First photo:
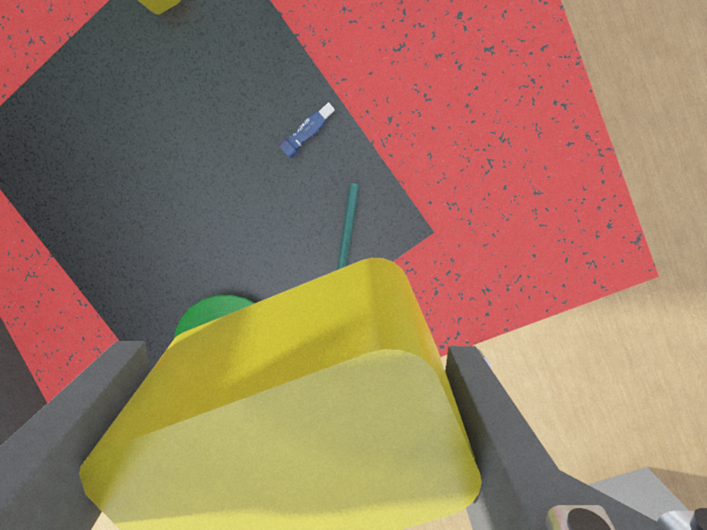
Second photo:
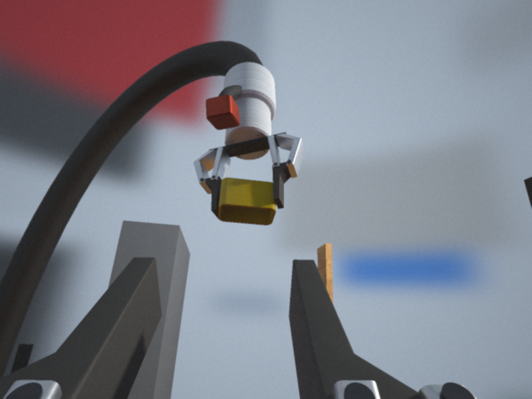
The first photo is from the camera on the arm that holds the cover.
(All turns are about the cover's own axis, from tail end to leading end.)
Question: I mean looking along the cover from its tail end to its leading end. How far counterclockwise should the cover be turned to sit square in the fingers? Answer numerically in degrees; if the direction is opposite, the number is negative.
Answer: -26

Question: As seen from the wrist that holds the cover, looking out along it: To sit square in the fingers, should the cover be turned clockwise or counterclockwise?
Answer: Clockwise

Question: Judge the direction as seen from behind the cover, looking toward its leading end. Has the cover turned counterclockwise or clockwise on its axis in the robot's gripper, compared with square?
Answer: Counterclockwise
